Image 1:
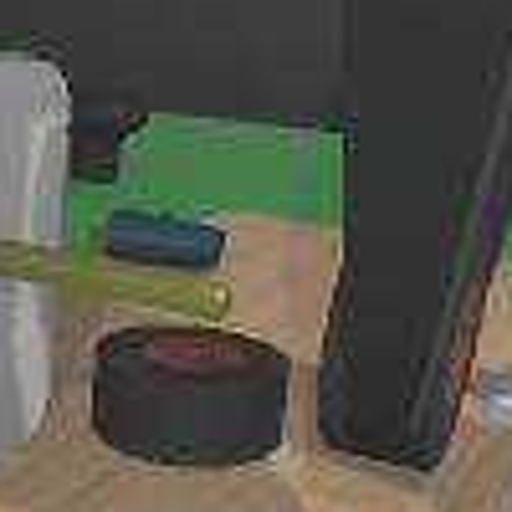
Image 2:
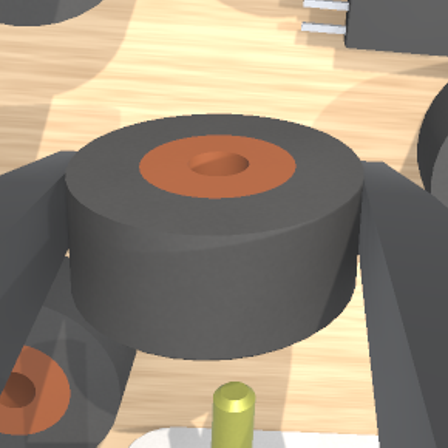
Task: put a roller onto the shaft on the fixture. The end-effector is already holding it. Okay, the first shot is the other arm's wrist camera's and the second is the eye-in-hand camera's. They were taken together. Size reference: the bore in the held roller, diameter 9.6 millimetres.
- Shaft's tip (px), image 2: (234,390)

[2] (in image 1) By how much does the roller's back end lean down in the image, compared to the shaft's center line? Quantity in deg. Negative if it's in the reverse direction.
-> 1

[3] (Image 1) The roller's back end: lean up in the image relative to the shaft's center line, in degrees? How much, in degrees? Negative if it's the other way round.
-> -1
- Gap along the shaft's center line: 23.4 mm
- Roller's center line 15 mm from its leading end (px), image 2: (218,190)

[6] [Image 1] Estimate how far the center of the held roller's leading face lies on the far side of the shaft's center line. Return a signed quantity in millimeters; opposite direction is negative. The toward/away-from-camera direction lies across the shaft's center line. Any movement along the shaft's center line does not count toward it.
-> 3.7

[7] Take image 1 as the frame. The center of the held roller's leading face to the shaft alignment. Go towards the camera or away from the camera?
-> Towards

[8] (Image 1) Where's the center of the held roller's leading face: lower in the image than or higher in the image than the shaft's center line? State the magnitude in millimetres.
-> Higher, 0.9 mm
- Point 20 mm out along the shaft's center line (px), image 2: (239,292)
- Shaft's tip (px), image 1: (228,303)
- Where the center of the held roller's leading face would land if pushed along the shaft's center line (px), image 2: (212,389)
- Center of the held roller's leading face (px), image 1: (355,324)
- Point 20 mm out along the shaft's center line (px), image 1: (331,324)
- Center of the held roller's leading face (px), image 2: (217,273)
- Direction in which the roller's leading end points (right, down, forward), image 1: [-0.96, -0.22, 0.19]

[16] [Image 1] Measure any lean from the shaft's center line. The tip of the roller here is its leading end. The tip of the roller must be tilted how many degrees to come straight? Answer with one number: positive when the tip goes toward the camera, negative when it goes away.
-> -2°

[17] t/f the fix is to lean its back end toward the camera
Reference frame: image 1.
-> true
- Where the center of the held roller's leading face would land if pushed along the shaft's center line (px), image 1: (235,299)
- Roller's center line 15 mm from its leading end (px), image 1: (436,342)

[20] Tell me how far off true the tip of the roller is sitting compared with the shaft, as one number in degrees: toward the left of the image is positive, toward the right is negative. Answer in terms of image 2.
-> -2°

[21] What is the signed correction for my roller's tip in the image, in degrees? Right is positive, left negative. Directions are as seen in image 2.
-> -2°

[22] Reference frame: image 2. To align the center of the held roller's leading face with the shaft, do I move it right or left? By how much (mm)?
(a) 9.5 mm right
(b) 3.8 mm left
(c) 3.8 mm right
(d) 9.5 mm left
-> c

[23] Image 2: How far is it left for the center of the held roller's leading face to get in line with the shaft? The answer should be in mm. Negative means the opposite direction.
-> -3.8
